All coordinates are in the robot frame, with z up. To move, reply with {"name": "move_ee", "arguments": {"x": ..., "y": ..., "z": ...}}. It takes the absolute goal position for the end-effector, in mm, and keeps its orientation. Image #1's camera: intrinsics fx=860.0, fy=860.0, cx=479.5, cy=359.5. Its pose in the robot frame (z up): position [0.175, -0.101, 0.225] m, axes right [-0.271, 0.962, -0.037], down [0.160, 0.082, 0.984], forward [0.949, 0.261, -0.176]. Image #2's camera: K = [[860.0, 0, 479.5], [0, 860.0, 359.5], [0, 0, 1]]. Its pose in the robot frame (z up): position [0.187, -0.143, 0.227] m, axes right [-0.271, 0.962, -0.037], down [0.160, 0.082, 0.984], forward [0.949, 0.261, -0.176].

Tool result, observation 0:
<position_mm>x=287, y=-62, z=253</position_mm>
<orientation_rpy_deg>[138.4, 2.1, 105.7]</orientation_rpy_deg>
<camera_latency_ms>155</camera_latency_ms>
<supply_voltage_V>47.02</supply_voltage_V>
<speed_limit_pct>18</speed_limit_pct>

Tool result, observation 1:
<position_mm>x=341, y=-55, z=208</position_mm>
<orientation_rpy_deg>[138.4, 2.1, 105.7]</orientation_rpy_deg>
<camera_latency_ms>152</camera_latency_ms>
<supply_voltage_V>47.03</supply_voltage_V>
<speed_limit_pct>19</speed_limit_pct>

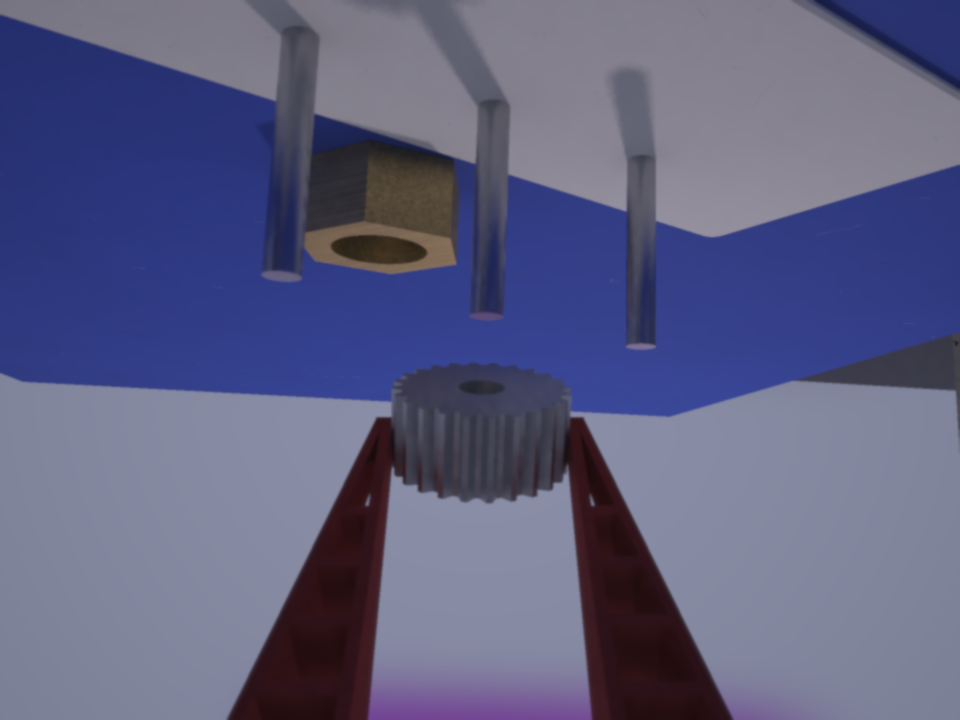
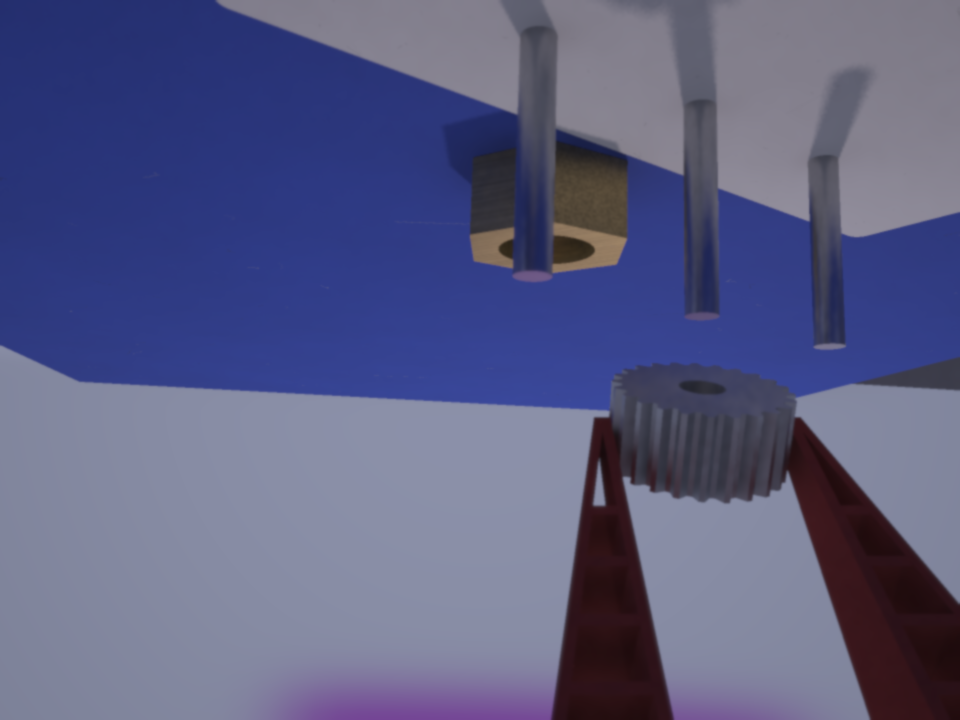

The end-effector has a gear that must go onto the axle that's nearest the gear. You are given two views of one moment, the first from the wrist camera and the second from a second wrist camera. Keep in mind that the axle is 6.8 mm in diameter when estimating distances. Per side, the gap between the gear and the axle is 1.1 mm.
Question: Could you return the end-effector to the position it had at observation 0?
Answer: {"name": "move_ee", "arguments": {"x": 287, "y": -62, "z": 253}}
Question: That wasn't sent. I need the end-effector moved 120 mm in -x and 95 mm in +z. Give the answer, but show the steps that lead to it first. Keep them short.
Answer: Now at x=341, y=-55, z=208
Move by x=-120, y=0, z=95
x: 341 - 120 = 221
y: -55 + 0 = -55
z: 208 + 95 = 303
=> {"name": "move_ee", "arguments": {"x": 221, "y": -55, "z": 303}}
